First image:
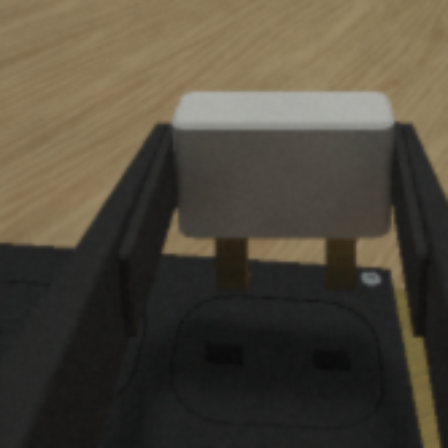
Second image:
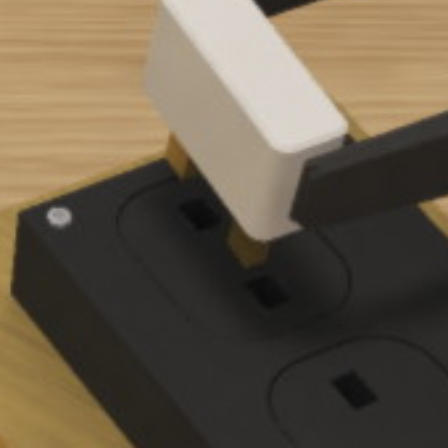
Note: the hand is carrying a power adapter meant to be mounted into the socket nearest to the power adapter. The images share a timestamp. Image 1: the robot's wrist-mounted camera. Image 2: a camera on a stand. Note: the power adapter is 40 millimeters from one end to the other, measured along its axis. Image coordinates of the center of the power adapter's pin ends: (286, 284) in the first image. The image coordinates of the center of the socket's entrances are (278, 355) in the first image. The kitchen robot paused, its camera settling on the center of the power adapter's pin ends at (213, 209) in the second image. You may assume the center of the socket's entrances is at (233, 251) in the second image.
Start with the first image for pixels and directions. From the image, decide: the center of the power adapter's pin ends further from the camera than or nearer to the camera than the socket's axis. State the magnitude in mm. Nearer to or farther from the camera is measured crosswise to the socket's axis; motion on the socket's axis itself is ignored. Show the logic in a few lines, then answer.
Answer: The first image: bottom at (286, 284), socket at (278, 355)
The second image: bottom at (213, 209), socket at (233, 251)
Let g be the gap along the axis, d the offset away from the first image's camera, and s the offset to the right in the first image
s ≈ 0.0 mm
In the first image it looks 13.3 mm out along the axis: 0.72 g + 0.69 d = 13.3
In the second image it looks 6.8 mm out along the axis: 0.71 g - 0.42 d + 0.56 s = 6.8
Solving: g = 13.0 mm, d = 5.7 mm
Final answer: 5.7 mm further
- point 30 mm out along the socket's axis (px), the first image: (292, 231)
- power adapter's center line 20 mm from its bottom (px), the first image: (285, 200)
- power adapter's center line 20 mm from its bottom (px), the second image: (232, 136)
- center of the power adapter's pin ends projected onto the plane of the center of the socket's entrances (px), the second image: (205, 259)
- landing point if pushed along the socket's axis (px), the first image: (280, 335)

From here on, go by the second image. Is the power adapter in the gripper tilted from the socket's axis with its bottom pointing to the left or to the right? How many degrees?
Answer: 3 degrees left

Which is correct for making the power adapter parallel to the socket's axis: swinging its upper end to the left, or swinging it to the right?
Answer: left
